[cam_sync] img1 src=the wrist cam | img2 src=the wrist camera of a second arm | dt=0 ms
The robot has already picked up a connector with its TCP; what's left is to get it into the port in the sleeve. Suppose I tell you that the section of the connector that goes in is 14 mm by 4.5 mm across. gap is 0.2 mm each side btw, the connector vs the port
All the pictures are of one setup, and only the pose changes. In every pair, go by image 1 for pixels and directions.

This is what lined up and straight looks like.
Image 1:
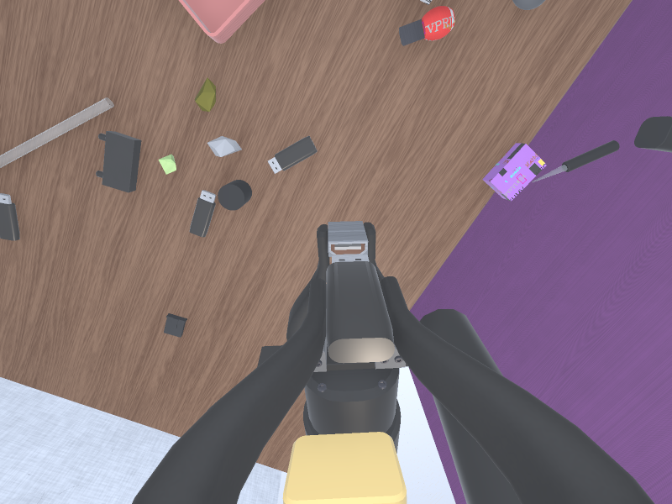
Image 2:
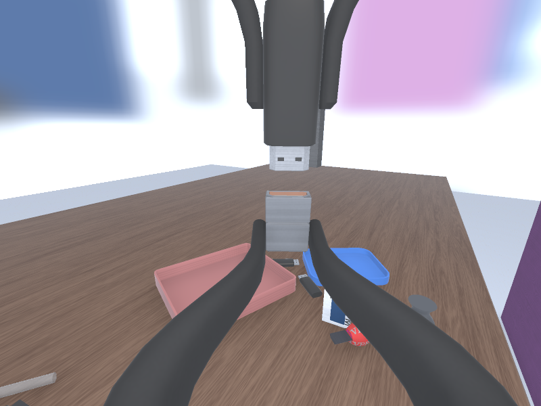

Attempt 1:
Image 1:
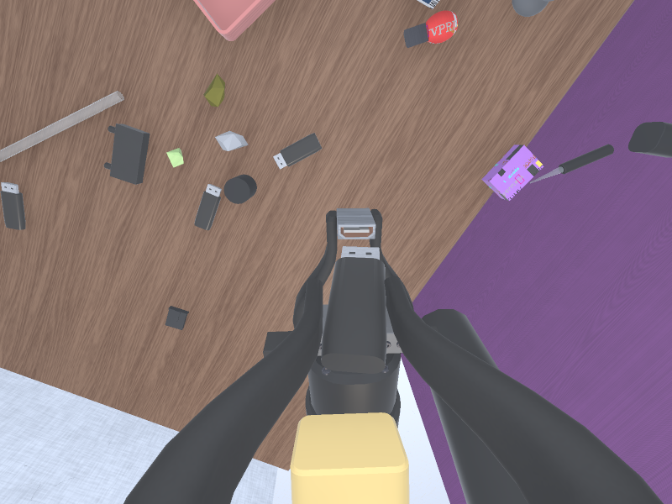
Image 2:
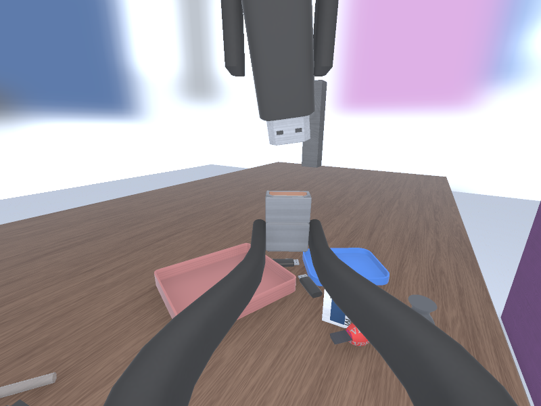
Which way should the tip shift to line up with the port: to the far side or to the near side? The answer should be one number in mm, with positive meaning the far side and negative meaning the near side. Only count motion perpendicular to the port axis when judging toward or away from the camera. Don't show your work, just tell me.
0.0
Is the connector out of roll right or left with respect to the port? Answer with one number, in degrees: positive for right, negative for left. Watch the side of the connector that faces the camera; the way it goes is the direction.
-1.4
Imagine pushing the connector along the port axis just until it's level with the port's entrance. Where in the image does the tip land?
x=356, y=232

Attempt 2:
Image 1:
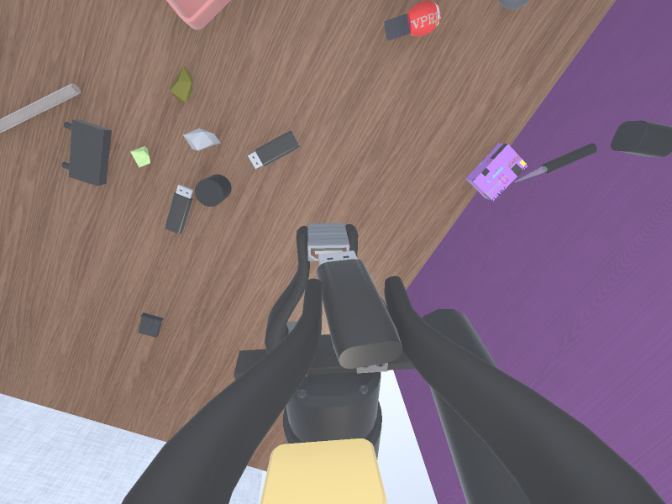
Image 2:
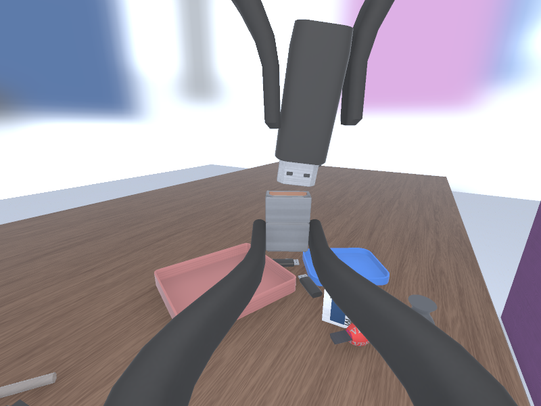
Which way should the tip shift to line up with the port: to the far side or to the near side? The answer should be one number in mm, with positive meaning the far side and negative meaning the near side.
0.1
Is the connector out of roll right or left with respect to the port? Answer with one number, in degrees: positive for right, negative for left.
-1.7
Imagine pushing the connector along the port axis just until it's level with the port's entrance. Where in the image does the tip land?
x=335, y=252
